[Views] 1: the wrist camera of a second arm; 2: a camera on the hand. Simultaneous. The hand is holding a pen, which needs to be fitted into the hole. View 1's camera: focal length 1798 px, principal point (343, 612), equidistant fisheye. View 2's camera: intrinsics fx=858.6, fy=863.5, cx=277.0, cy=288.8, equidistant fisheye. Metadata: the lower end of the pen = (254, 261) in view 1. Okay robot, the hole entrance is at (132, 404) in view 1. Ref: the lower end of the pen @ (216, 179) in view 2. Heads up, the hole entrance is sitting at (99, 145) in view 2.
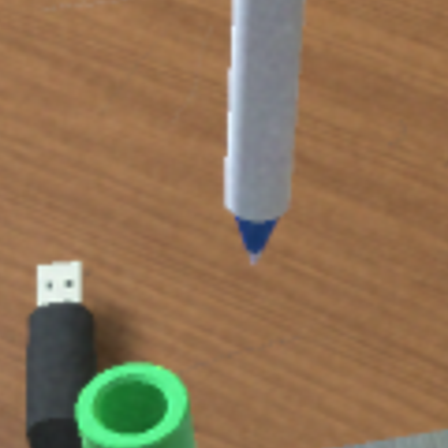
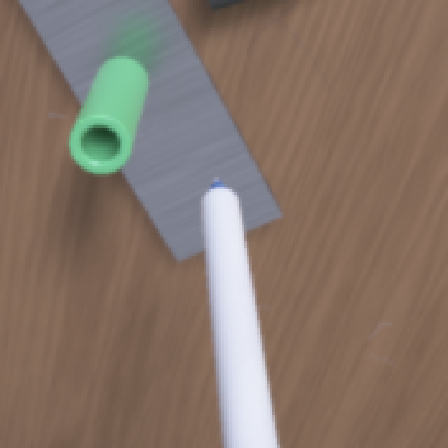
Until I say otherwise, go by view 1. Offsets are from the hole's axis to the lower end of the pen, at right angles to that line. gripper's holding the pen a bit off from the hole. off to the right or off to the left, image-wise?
to the right

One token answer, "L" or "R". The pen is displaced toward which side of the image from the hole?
R

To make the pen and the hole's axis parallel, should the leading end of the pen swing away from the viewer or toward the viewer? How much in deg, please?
2° away

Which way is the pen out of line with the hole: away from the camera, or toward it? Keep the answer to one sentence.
It is out of line away from the camera.

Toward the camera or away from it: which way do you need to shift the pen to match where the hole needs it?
Toward

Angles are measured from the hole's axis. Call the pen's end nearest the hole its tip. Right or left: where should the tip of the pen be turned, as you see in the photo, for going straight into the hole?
right

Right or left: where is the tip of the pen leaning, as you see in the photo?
left
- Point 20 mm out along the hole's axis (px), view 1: (114, 305)
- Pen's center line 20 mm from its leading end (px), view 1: (260, 156)
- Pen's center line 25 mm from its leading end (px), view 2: (223, 235)
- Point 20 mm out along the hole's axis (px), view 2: (88, 180)
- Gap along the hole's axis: 1.5 mm
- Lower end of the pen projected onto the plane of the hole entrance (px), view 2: (216, 177)
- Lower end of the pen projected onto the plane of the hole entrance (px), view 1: (254, 269)
